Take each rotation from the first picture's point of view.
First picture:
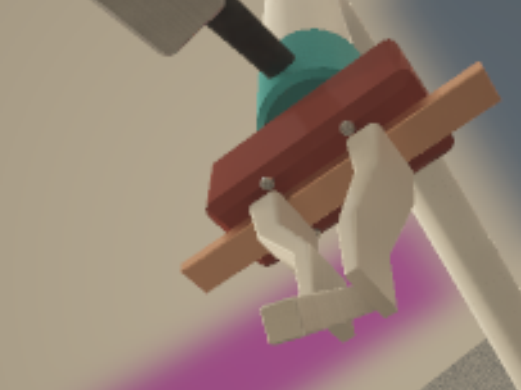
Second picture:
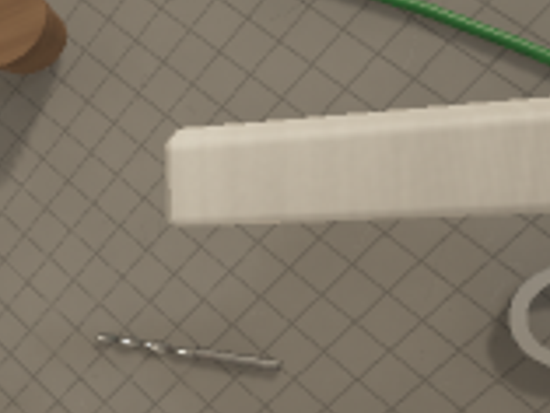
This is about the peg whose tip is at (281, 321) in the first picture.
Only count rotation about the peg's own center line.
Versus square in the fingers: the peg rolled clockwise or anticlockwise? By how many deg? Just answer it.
clockwise, 13°
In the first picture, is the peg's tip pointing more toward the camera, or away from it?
toward
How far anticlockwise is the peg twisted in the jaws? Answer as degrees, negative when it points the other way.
-13
